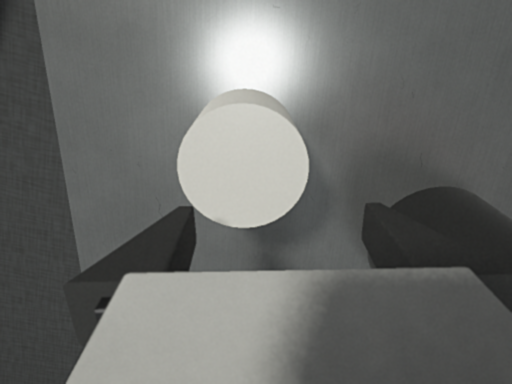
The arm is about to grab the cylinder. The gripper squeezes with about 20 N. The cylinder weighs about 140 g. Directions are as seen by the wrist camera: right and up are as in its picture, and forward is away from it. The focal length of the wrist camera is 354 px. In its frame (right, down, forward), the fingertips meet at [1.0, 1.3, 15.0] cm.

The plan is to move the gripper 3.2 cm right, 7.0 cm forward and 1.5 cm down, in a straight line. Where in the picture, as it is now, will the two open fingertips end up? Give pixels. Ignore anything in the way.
[266, 238] and [380, 236]

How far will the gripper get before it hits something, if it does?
About 3.0 cm

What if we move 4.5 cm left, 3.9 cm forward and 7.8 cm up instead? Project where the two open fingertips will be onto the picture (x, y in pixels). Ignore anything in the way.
[123, 70] and [256, 68]

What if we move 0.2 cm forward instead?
[196, 223] and [361, 220]
